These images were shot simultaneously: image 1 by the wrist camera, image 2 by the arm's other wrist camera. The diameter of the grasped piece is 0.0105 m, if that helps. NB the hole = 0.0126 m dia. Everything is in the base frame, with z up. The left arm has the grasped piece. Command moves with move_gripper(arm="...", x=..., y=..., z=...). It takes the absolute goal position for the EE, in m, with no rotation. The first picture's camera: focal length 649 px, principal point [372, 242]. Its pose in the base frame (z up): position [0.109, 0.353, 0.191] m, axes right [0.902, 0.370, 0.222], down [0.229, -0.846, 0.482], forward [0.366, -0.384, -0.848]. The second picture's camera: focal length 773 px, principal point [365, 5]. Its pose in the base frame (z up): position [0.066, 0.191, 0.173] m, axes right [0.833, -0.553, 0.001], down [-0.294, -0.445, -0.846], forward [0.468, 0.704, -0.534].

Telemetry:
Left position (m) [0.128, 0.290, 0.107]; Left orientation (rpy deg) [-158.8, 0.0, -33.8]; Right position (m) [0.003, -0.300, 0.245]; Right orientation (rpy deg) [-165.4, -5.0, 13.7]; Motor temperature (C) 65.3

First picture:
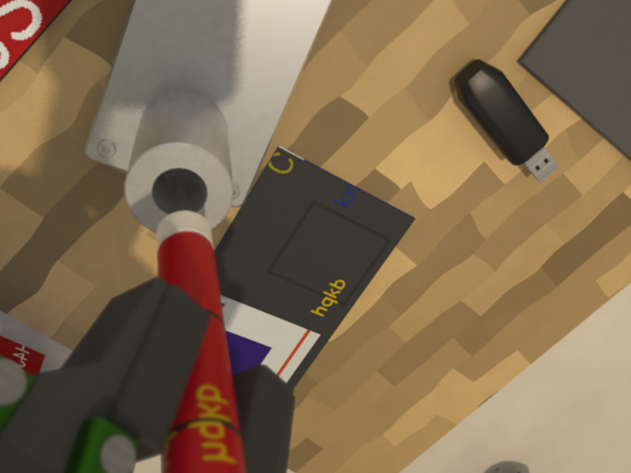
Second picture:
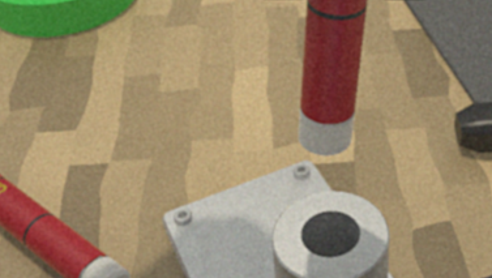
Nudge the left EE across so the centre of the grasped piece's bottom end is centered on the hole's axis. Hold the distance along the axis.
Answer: move_gripper(arm="left", x=0.127, y=0.287, z=0.107)
